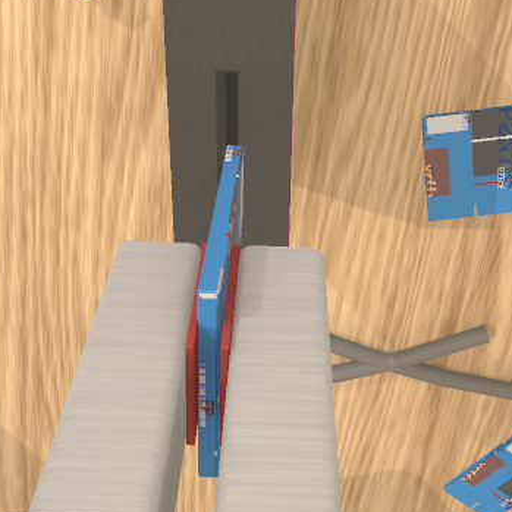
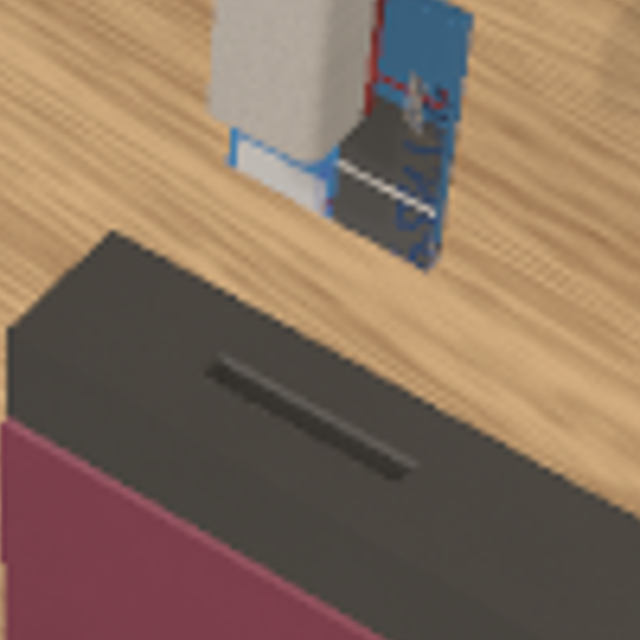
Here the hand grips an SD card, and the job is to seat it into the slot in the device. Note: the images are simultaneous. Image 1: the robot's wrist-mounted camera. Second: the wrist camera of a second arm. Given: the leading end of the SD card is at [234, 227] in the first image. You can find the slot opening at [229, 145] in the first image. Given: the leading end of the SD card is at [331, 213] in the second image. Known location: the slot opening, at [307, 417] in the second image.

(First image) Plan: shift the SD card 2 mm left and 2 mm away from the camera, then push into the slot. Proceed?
Yes. It's already straight, so go ahead.
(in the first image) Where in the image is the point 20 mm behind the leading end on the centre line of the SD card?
[219, 318]
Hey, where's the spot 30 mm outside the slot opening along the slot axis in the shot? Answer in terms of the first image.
[214, 244]
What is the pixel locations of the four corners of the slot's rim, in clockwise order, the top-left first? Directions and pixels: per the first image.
[219, 73], [237, 74], [238, 211], [221, 211]
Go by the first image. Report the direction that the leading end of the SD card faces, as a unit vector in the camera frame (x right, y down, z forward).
[0.02, -0.47, 0.88]
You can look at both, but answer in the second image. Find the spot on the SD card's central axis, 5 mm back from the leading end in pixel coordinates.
[335, 177]
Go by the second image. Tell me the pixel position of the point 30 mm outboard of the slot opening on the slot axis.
[332, 219]
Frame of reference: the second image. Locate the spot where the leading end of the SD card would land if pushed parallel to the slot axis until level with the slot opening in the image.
[308, 397]
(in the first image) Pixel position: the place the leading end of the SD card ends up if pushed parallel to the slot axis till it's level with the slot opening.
[244, 137]
